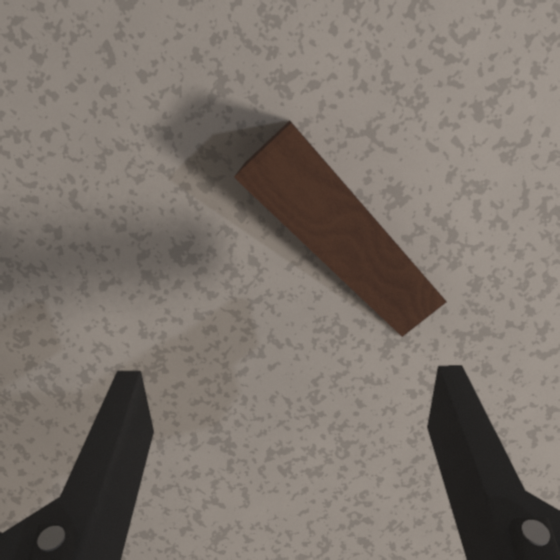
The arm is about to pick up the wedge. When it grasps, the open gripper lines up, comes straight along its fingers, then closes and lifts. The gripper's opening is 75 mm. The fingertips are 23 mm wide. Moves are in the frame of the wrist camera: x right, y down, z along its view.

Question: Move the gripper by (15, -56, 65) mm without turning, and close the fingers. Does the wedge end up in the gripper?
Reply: Yes.

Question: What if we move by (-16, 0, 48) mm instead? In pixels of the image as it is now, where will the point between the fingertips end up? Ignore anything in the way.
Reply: (242, 369)

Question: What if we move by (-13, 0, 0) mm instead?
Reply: (238, 400)

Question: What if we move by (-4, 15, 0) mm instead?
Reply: (273, 458)

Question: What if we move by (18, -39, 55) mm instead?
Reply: (334, 260)

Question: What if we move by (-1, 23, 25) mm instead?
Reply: (285, 455)

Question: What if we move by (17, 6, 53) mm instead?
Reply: (333, 383)

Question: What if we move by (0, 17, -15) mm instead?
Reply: (290, 487)
